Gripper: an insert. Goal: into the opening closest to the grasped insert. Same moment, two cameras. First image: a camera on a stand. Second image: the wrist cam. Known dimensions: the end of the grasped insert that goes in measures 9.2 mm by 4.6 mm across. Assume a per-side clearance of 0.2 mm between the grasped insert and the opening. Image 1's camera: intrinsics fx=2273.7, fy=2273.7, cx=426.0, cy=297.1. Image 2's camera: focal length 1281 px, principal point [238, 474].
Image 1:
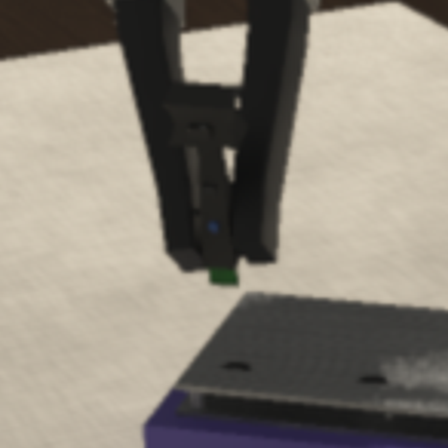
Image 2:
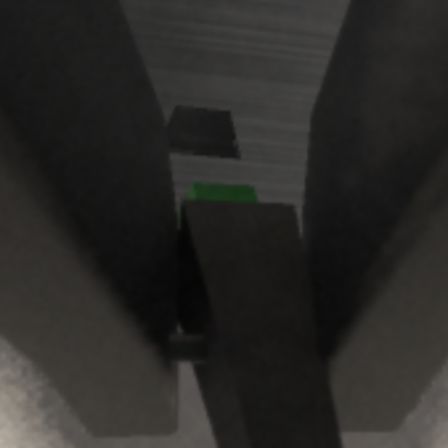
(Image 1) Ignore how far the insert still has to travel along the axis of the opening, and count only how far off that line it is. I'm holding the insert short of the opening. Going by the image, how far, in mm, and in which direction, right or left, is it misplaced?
2.1 mm, left
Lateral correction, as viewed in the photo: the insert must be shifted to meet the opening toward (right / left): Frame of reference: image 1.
Right
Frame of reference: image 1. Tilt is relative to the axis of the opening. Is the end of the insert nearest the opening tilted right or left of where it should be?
right
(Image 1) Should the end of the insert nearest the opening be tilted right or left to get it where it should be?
left
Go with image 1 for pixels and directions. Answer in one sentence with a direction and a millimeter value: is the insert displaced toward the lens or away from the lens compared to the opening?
It is displaced 1.6 mm toward the lens.
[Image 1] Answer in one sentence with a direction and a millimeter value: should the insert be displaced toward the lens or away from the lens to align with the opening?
It should be displaced 1.6 mm away from the lens.
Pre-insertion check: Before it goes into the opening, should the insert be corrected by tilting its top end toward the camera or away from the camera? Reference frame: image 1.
Its top end should be tilted 15° away from the camera.
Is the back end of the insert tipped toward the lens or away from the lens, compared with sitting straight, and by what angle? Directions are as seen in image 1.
Toward the lens, 15°
